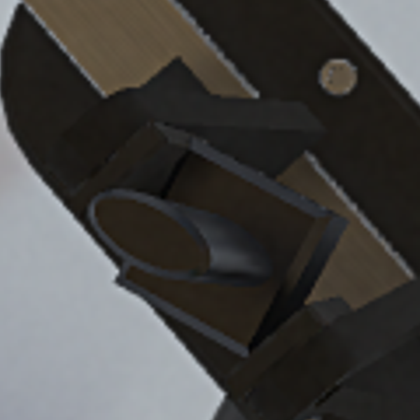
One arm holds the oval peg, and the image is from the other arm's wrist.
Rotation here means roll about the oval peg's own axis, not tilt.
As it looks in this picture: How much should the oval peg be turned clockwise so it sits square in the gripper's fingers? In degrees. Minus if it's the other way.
+20
